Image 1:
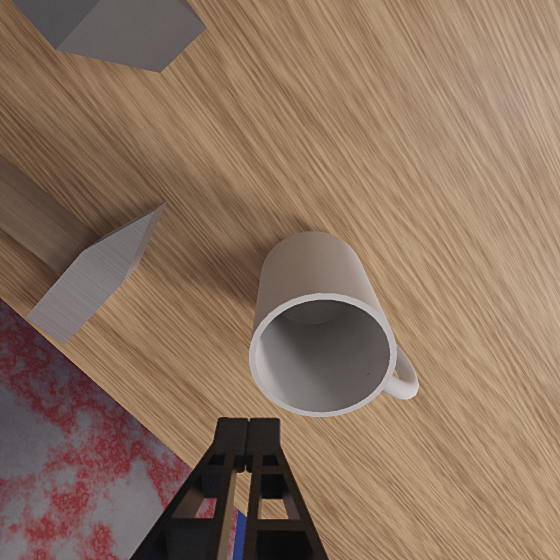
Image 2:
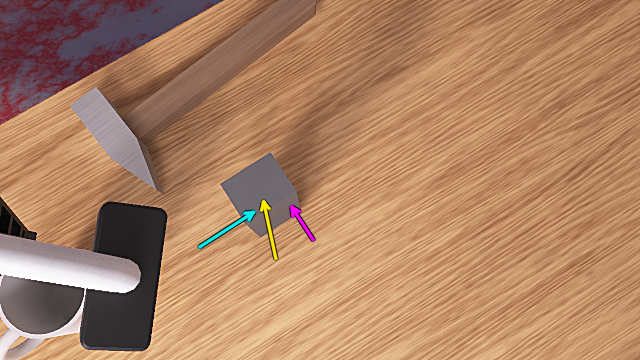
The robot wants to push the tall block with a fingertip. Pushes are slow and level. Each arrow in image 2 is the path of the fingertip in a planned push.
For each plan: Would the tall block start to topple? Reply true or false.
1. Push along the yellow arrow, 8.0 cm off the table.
true
